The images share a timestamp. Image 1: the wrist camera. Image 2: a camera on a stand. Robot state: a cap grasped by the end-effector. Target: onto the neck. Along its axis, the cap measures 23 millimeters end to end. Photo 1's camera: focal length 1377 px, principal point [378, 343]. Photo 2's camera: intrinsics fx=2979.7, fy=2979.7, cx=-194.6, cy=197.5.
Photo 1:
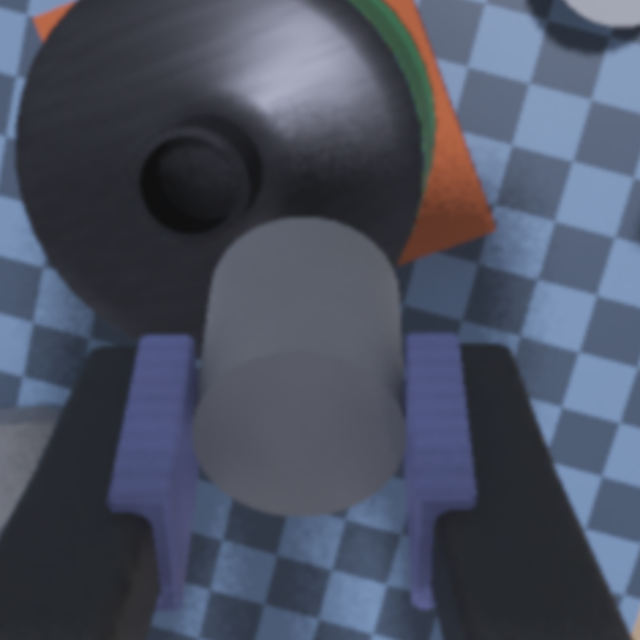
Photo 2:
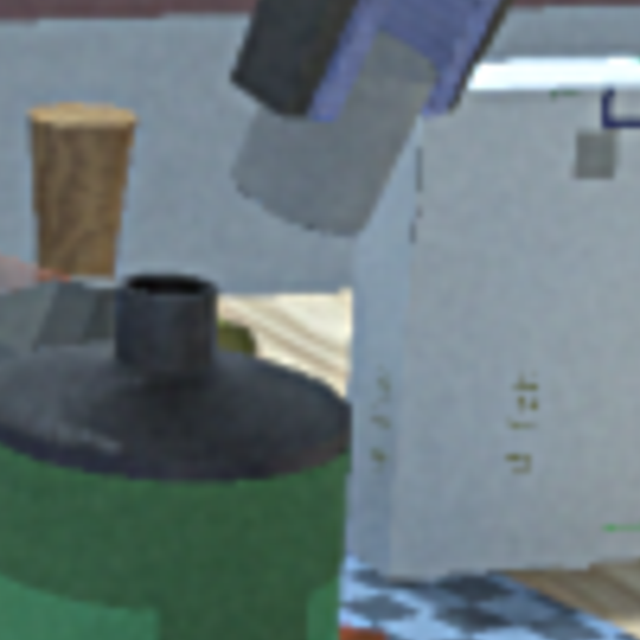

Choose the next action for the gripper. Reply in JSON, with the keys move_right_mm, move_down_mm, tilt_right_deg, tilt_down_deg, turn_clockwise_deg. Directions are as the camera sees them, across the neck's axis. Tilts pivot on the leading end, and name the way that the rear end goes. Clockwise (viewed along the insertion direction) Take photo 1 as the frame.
{"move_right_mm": -14.2, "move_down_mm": -9.3, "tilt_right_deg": -6, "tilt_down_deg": -20, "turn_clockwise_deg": 0}
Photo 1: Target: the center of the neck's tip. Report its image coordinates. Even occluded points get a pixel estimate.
[188, 186]
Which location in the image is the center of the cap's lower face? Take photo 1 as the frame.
[305, 296]
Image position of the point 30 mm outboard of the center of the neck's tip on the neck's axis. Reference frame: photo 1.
[115, 243]
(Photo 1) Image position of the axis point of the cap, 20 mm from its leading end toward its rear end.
[300, 419]
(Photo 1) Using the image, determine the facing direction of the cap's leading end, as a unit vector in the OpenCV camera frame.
[-0.02, -0.59, 0.81]
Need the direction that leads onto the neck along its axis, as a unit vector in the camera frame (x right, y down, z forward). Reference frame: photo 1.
[0.08, -0.28, 0.96]
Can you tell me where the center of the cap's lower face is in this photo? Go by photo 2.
[297, 199]
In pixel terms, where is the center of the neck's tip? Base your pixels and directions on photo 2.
[168, 284]
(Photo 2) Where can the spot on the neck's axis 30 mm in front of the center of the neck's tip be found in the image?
[180, 57]
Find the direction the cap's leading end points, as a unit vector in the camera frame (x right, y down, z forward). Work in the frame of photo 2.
[-0.33, 0.86, 0.38]
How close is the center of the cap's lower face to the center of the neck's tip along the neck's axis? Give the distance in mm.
11 mm
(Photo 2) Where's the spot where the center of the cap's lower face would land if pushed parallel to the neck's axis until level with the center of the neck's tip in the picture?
[292, 281]
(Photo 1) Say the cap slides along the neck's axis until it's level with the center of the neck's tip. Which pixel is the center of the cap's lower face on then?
[318, 271]
